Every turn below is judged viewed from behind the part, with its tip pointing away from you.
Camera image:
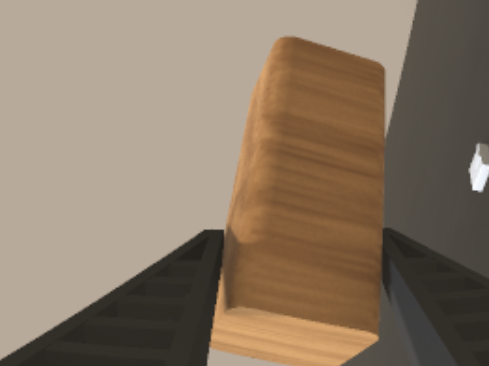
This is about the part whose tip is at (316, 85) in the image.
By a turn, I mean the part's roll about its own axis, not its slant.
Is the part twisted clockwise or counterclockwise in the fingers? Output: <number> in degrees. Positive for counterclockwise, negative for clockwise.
-17

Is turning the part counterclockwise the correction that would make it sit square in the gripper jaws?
Yes
